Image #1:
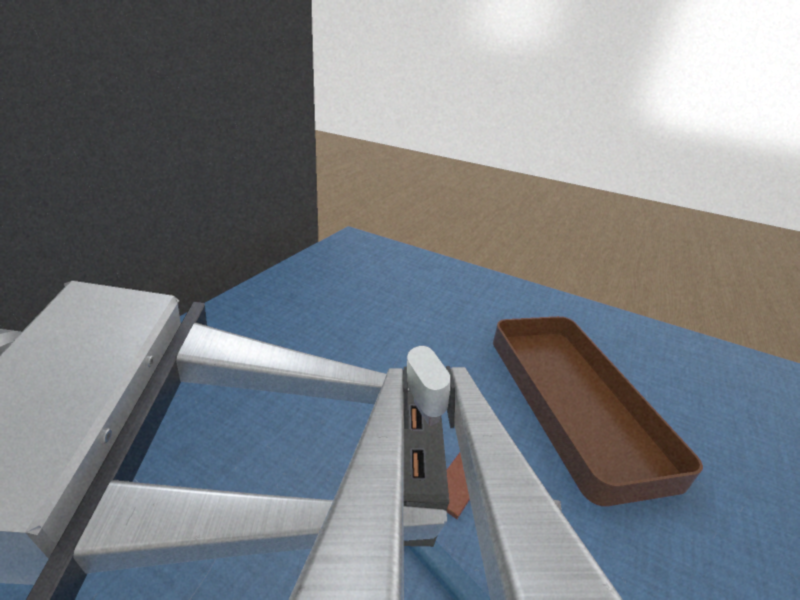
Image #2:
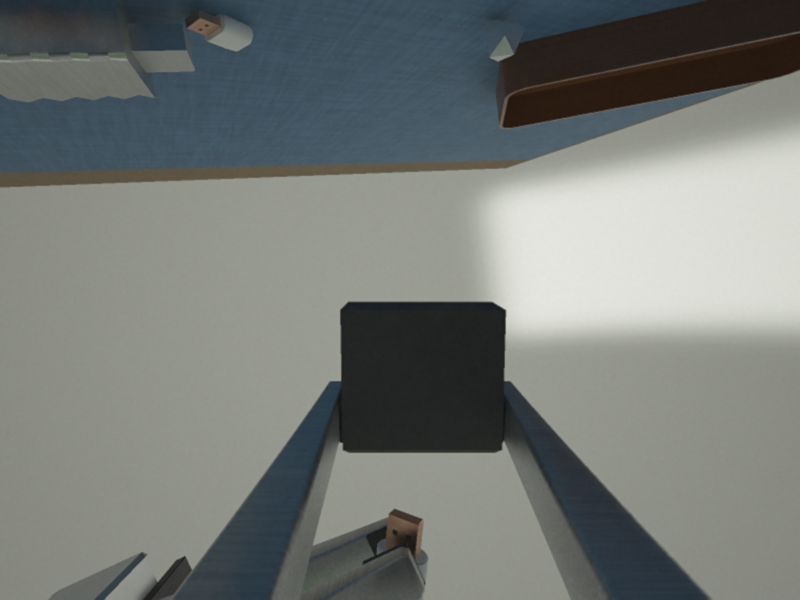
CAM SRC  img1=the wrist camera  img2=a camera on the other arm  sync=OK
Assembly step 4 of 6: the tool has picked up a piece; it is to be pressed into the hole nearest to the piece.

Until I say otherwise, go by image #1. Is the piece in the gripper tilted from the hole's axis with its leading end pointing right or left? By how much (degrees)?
right, 4.6 degrees

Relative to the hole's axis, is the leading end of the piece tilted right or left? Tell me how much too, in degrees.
right, 4.6 degrees

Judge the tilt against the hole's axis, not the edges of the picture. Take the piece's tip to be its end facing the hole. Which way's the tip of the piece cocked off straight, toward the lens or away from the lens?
Away

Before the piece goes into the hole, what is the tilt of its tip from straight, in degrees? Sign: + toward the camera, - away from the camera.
-7.3°

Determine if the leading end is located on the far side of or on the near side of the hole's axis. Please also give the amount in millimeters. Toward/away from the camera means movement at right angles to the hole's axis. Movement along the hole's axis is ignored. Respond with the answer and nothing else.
far side, 6.2 mm

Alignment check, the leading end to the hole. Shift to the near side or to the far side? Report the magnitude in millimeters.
near side, 6.2 mm

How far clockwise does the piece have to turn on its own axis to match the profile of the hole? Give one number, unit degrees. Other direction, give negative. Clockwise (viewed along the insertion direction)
+27.6

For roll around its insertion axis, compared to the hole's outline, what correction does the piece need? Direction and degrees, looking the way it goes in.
Clockwise 27.6°

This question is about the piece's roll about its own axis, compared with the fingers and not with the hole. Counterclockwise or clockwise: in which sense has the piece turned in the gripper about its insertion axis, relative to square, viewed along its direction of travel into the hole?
Counterclockwise

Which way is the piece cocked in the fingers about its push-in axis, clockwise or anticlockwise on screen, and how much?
anticlockwise, 27.6°
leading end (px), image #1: (426, 411)
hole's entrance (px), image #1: (418, 463)
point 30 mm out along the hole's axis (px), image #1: (427, 421)
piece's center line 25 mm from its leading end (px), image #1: (428, 374)
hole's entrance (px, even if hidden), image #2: (387, 442)
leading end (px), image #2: (406, 516)
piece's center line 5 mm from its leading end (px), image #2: (404, 530)
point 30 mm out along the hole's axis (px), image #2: (388, 524)
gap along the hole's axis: 27.2 mm
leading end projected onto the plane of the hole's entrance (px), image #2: (406, 442)
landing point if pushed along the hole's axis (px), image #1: (418, 449)

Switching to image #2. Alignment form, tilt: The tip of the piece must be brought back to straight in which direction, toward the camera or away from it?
The tip must be brought back 6.2° toward the camera.
